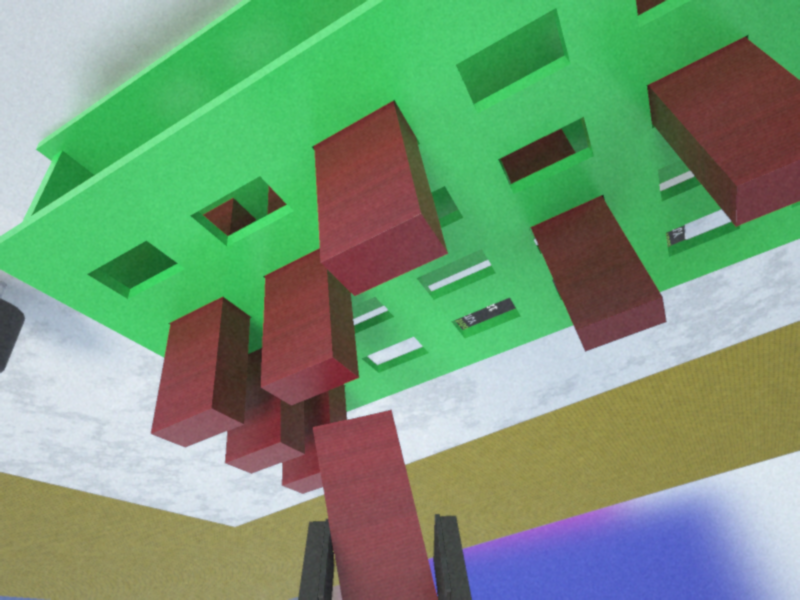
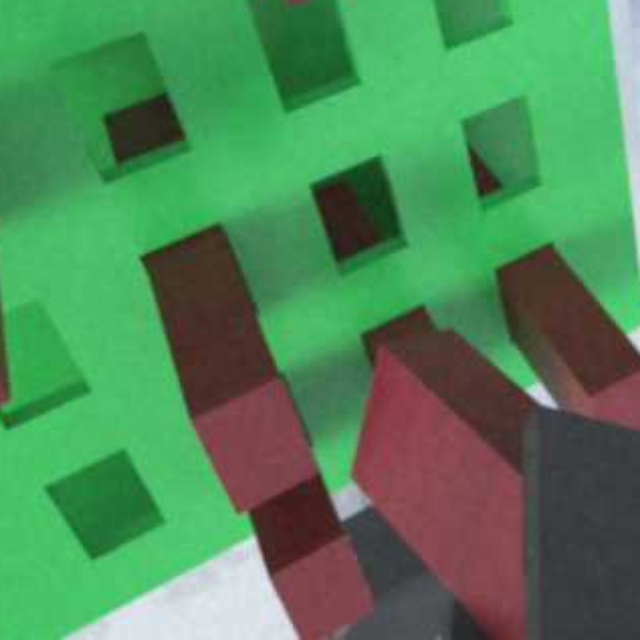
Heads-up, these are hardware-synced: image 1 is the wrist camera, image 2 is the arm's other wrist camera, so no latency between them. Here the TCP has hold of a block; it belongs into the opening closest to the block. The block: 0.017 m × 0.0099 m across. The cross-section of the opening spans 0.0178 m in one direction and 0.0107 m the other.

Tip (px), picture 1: (353, 424)
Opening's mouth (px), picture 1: (356, 319)
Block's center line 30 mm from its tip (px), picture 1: (384, 574)
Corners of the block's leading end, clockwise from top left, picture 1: (312, 427), (391, 409), (389, 421), (316, 438)
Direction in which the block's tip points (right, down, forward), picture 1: [-0.24, -0.87, 0.44]
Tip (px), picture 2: (400, 400)
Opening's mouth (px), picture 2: (361, 216)
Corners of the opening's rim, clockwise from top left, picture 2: (308, 184), (382, 153), (408, 246), (340, 277)
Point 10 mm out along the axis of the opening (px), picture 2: (385, 257)
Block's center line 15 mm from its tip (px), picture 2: (481, 479)
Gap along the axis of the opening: 33.2 mm
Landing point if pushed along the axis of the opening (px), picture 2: (315, 237)
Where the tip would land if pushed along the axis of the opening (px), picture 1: (342, 307)
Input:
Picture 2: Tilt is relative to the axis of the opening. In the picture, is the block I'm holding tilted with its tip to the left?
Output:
Yes
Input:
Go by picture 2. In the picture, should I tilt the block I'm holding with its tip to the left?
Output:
No
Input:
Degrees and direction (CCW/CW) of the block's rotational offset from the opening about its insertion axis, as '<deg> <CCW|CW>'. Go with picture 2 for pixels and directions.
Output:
29.0 CW
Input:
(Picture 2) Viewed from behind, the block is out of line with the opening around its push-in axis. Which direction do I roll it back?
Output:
Counterclockwise
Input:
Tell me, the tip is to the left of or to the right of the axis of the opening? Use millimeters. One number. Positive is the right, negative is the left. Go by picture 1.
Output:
-3.3
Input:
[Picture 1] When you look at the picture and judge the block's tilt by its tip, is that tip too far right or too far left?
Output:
The tip is too far left.
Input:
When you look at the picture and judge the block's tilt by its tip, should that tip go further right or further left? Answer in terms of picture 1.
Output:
The tip should go further right.
